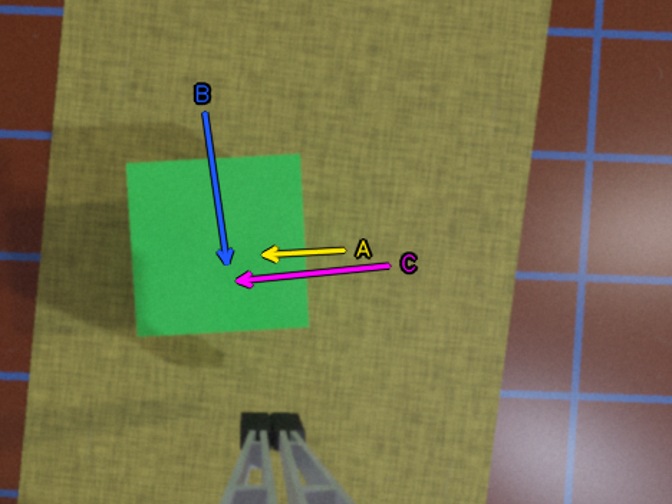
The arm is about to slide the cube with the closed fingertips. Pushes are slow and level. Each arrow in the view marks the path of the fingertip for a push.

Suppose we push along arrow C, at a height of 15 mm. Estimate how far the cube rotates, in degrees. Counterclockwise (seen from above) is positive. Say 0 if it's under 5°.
-23
